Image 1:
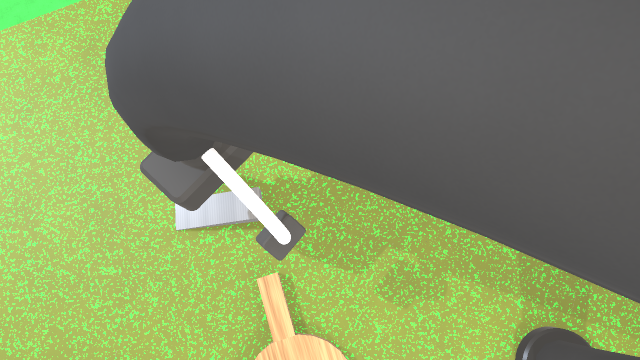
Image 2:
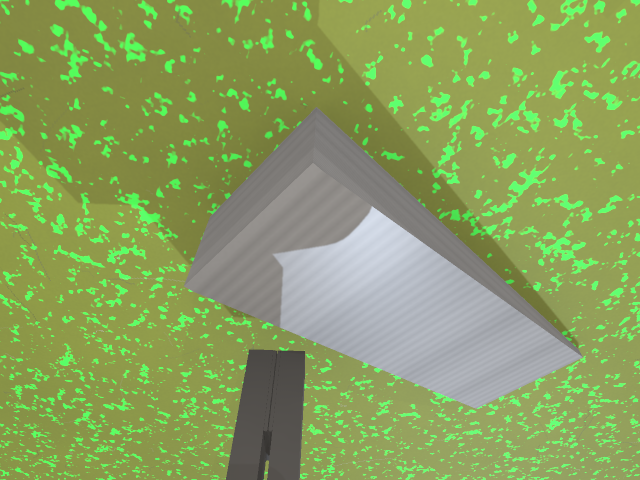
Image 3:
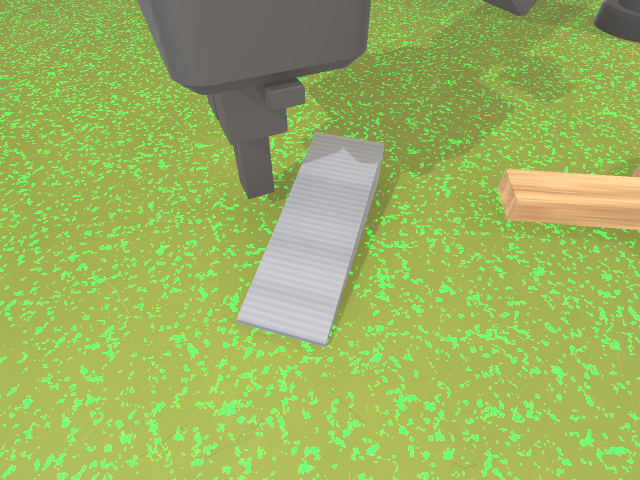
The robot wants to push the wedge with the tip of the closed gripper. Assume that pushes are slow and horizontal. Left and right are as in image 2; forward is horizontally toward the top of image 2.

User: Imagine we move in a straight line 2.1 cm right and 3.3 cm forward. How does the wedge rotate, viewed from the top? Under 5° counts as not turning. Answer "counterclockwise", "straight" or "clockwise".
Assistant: clockwise

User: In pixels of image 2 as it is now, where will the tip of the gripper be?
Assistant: (358, 279)
